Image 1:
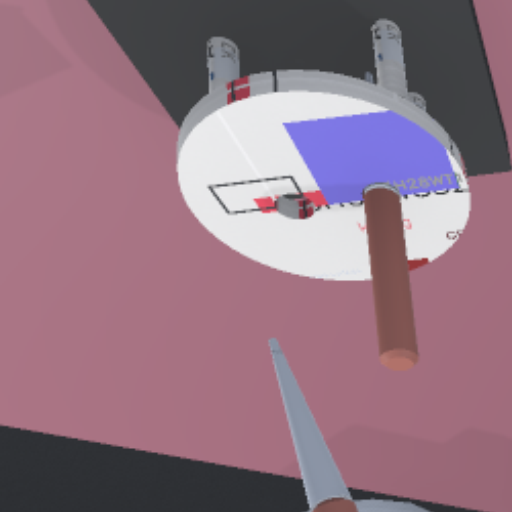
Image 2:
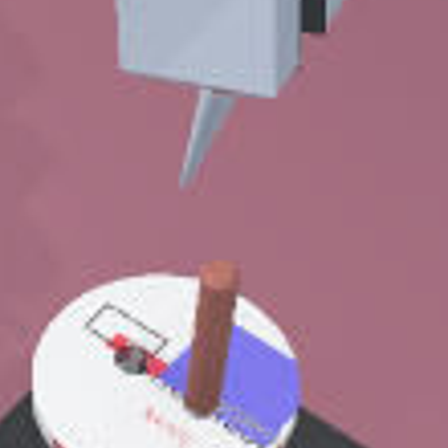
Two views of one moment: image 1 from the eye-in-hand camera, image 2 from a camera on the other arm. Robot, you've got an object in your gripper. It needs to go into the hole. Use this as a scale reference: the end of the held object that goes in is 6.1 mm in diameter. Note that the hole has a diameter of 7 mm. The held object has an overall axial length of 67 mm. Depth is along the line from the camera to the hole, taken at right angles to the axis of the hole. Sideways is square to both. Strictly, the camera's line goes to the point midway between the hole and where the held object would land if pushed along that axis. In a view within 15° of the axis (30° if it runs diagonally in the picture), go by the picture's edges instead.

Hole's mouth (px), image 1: [295, 206]
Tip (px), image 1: [272, 340]
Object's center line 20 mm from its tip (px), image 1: [311, 447]
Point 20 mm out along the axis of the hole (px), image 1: [301, 296]
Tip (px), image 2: [183, 185]
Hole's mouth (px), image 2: [132, 359]
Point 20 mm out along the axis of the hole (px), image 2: [138, 289]
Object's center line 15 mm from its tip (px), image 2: [202, 136]
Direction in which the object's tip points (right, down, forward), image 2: [-0.15, 0.38, 0.91]
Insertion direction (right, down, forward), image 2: [-0.03, 0.55, 0.84]
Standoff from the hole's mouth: 36.4 mm
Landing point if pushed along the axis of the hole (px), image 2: [169, 319]
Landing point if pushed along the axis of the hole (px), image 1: [262, 160]
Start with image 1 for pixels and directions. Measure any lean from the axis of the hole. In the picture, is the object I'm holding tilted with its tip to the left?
Yes
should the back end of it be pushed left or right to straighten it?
left
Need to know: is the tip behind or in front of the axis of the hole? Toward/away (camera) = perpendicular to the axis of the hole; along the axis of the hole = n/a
In front
